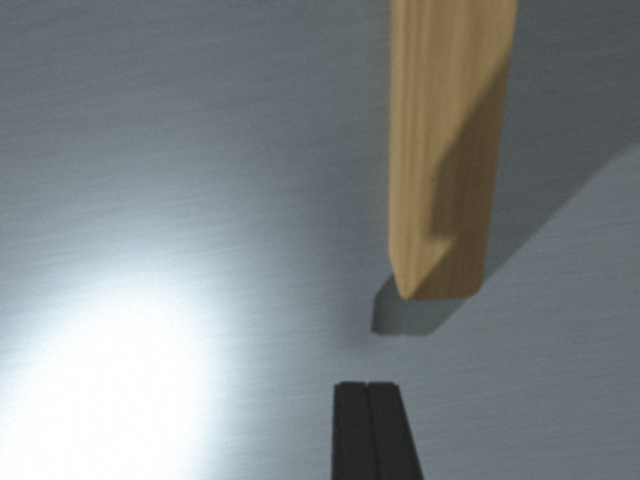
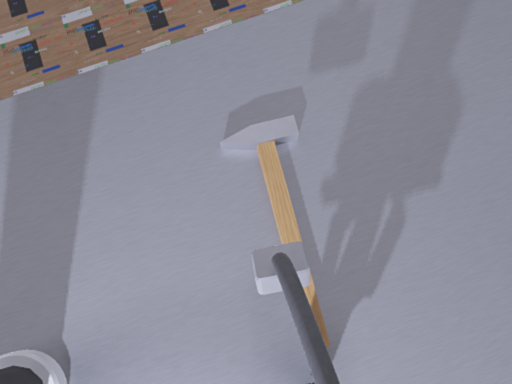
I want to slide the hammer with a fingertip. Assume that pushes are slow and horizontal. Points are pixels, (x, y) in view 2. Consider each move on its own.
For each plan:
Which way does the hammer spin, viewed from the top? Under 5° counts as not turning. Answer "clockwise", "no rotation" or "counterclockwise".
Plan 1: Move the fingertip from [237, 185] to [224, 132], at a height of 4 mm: clockwise
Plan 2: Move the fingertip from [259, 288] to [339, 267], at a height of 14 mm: counterclockwise
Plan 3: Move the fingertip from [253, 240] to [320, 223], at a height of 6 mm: counterclockwise
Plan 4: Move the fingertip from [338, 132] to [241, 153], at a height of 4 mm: counterclockwise
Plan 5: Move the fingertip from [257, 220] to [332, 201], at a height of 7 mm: counterclockwise
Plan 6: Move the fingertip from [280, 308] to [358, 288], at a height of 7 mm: counterclockwise
